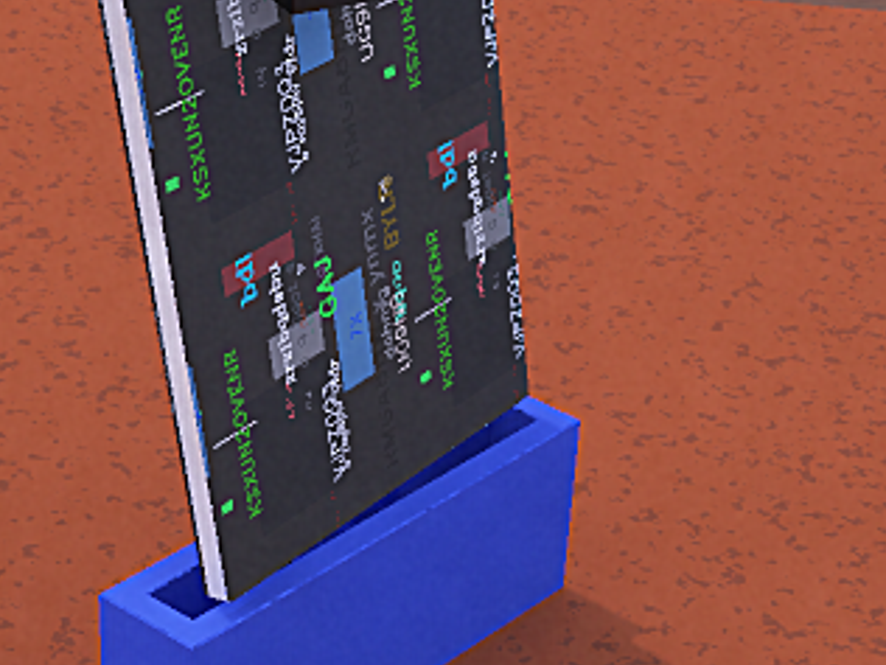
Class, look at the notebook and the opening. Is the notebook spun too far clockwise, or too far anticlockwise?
anticlockwise
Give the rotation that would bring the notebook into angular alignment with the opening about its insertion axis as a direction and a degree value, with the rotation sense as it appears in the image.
clockwise 4 deg
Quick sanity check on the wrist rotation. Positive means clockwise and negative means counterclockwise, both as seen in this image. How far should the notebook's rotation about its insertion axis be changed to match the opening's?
4°
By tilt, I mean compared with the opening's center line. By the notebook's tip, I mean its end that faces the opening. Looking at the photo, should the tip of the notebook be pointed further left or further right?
It should be pointed further left.
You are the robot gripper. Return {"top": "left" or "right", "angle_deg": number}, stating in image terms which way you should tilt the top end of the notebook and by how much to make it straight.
{"top": "right", "angle_deg": 9}
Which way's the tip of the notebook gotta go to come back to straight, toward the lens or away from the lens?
Away
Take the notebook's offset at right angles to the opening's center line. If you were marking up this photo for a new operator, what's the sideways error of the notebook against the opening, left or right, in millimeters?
Right, 4 mm
